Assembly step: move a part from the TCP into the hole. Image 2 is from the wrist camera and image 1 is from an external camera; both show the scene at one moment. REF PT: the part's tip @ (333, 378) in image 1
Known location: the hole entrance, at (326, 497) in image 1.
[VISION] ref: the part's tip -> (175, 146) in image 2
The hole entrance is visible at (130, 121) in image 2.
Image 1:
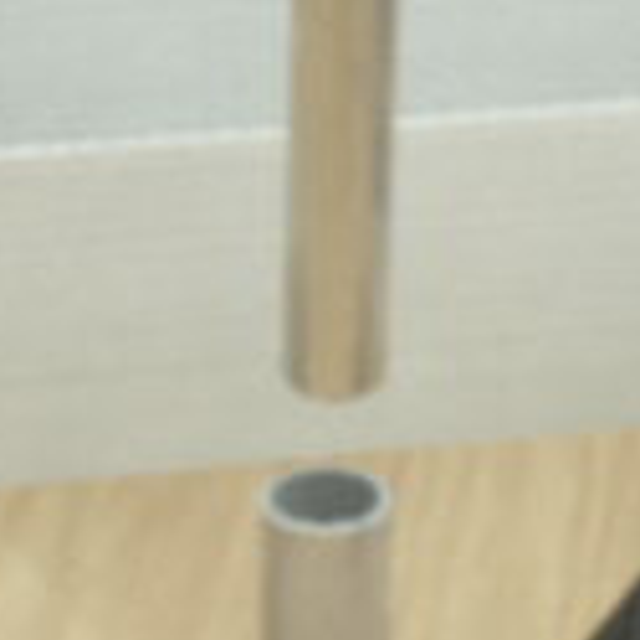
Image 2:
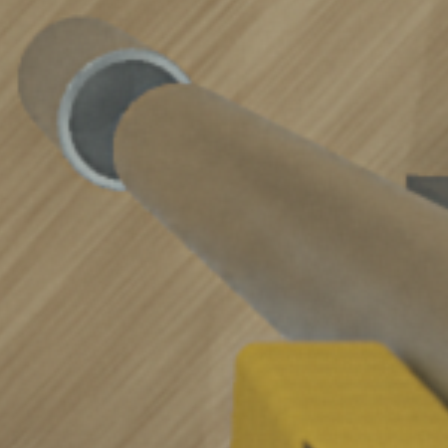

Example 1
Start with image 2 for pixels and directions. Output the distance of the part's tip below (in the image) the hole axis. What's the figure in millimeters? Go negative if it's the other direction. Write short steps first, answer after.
Tip at (175, 146), hole at (130, 121)
Gap along the axis ≈ 22.0 mm
Pushed straight in, it lands at (128, 108)
Its miss has a component of 12.8 px up in the image
Scale that way ≈ 6.74 px/mm
Offset = 12.8 / 6.74 = 1.9 mm
Answer: -1.9
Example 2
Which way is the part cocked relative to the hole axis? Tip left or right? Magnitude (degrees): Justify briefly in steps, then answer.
Tip at (175, 146)
50 mm back along its center line: (342, 262)
If it were straight, that would be at (347, 285)
The difference has a component of 6.3 px left
At about 10.88 px/mm, that's 6.3 / 10.88 = 0.6 mm
Its rear end leans asin(0.6 / 50) = 1° that way, so its tip points right
Answer: 1 degree right
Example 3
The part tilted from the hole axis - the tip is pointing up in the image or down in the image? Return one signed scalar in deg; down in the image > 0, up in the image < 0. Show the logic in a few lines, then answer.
Tip at (175, 146)
50 mm back along its center line: (342, 262)
If it were straight, that would be at (347, 285)
The difference has a component of 22.9 px up in the image
At about 10.75 px/mm, that's 22.9 / 10.75 = 2.1 mm
Its rear end leans asin(2.1 / 50) = 2° that way, so its tip points down in the image
Answer: +2
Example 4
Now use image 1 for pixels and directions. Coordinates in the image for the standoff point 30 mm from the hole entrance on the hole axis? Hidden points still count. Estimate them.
(325, 328)
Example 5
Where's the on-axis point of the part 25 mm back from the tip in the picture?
(338, 235)
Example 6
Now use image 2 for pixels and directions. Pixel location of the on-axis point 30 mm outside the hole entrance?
(197, 177)
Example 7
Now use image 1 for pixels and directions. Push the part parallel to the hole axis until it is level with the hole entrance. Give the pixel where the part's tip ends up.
(334, 501)
